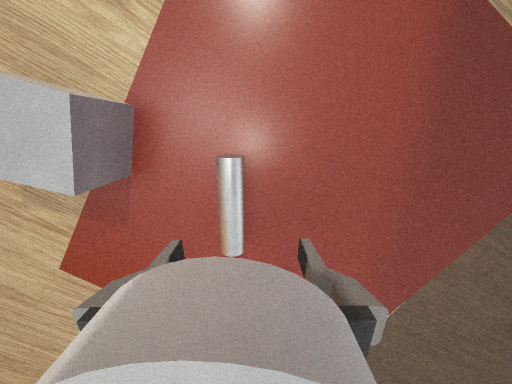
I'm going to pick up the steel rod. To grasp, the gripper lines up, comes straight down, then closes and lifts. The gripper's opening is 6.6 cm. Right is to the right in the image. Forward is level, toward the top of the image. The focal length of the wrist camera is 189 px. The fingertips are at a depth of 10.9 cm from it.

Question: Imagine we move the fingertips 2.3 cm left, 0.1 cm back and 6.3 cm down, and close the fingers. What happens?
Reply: It's held firmly, and lifts cleanly.

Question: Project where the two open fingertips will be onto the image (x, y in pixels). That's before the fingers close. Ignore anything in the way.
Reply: (183, 207) and (257, 206)
